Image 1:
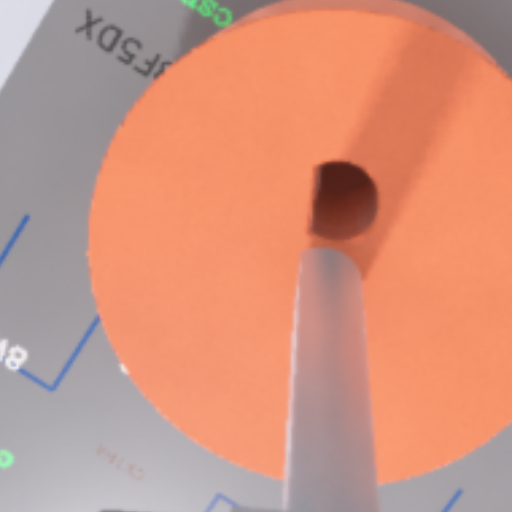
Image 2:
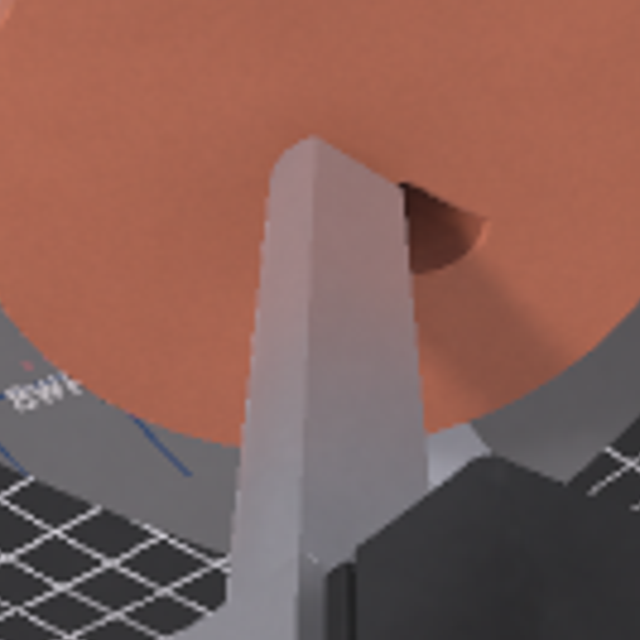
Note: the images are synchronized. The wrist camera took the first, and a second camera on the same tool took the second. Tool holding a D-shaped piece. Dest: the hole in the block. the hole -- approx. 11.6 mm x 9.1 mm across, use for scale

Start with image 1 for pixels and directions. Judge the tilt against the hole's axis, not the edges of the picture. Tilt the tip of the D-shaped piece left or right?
Right
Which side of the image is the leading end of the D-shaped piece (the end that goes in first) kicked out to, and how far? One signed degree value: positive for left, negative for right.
4°
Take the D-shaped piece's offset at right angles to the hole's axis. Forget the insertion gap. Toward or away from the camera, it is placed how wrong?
Too far away from the camera
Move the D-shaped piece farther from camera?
No
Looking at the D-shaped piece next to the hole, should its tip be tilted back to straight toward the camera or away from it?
Its tip should be tilted back away from the camera.
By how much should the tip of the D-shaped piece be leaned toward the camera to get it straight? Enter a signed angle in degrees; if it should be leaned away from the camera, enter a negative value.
-7°
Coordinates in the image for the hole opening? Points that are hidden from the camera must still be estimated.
(337, 202)
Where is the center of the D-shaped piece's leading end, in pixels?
(320, 284)
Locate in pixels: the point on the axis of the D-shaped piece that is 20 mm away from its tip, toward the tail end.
(320, 373)
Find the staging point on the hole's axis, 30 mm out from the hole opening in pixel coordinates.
(325, 287)
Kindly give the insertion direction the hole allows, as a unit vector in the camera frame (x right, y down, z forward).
[0.06, -0.14, 0.99]
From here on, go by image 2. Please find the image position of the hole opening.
(424, 230)
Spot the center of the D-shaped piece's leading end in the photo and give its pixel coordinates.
(336, 187)
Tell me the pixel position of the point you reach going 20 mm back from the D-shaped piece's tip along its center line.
(335, 332)
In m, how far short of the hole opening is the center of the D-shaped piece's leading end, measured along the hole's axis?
0.0023 m
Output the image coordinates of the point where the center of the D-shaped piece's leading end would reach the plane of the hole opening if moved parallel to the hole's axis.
(332, 173)
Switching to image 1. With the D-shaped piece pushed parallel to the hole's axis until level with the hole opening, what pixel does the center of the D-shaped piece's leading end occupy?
(321, 278)
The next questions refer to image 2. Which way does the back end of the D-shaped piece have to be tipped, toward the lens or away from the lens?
Away from the lens
